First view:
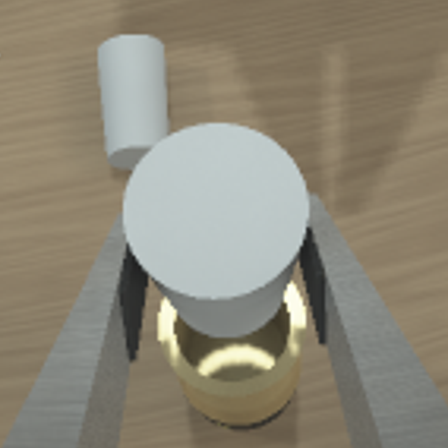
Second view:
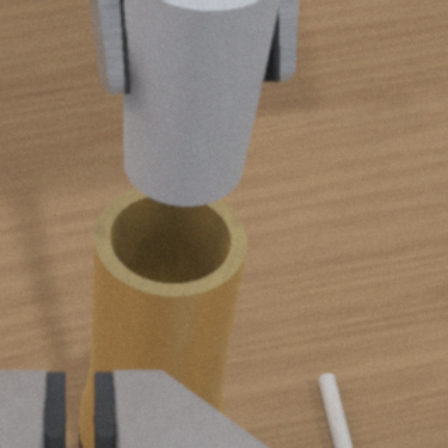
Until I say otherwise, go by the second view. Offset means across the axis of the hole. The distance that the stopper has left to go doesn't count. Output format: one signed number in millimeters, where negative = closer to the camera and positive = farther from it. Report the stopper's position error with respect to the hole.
-4.0

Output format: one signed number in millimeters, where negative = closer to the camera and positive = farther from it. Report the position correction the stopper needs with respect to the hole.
4.0

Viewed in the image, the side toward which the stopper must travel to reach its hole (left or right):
Left

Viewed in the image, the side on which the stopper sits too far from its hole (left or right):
Right

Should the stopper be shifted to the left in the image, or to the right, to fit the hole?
It should be shifted to the left.
